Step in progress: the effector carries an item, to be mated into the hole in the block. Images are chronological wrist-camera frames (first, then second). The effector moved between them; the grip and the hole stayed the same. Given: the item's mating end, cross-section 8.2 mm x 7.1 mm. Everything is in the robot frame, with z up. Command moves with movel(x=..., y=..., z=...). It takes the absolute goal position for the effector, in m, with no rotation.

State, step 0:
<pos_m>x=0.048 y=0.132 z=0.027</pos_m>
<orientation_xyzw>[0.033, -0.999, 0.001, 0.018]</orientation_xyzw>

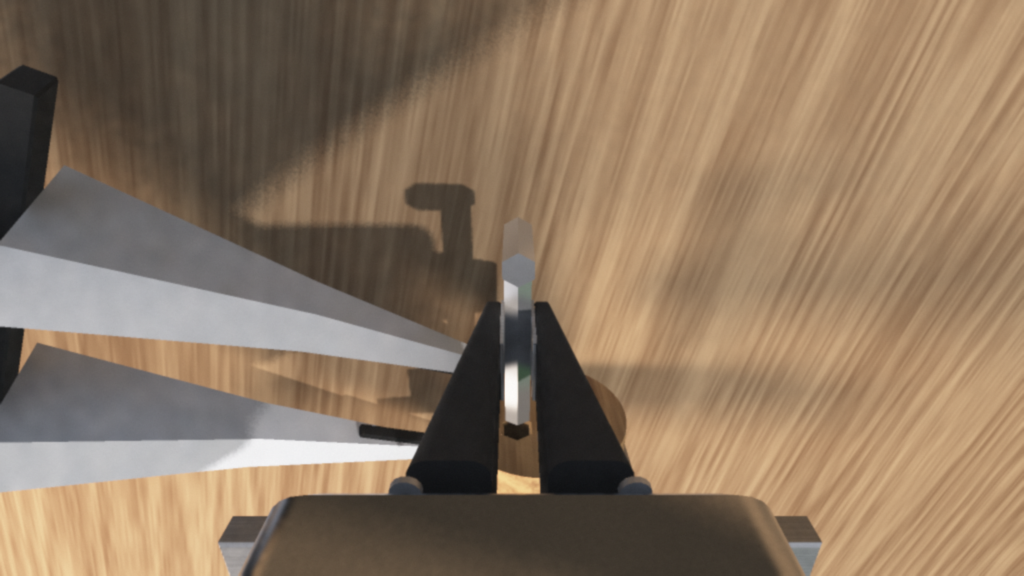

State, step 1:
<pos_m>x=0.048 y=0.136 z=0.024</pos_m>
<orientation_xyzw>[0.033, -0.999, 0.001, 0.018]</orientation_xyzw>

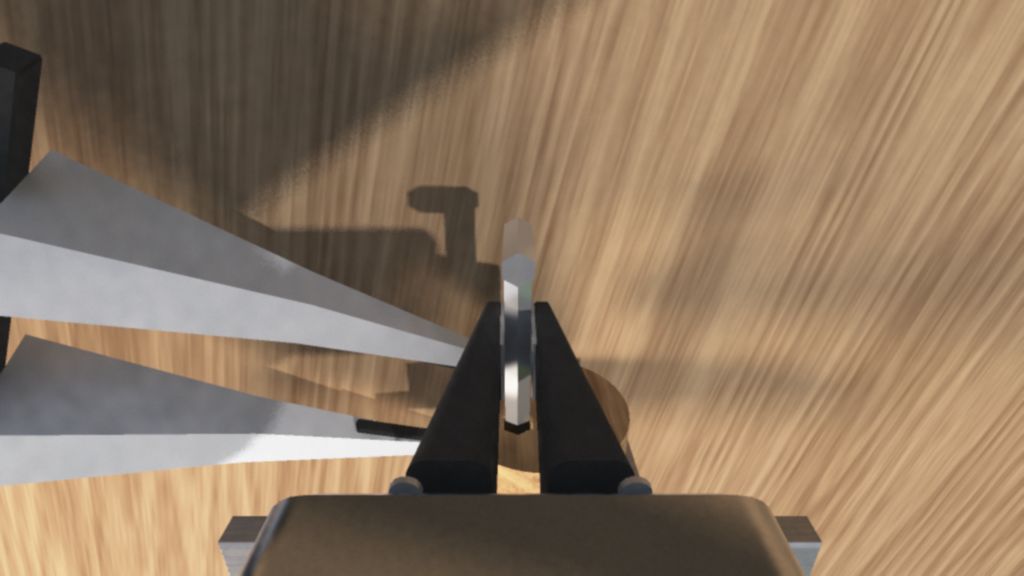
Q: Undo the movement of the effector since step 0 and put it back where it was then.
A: movel(x=0.048, y=0.132, z=0.027)
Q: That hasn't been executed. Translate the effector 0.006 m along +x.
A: movel(x=0.054, y=0.136, z=0.024)
